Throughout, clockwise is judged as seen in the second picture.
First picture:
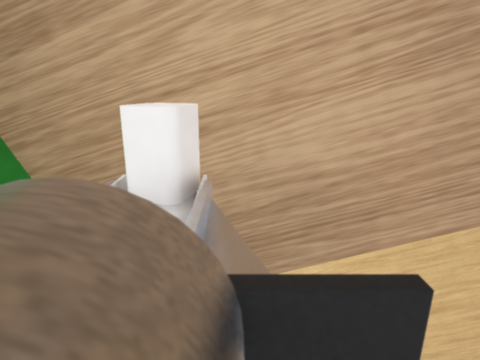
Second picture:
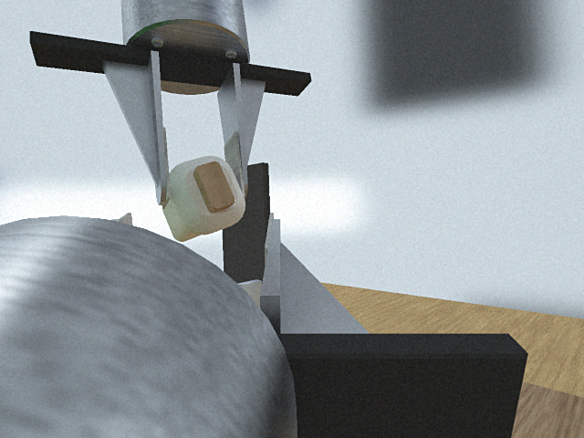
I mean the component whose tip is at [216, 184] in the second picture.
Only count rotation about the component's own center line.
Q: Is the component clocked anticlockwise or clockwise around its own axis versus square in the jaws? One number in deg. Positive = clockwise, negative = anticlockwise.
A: -17

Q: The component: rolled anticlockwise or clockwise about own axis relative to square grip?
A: Anticlockwise
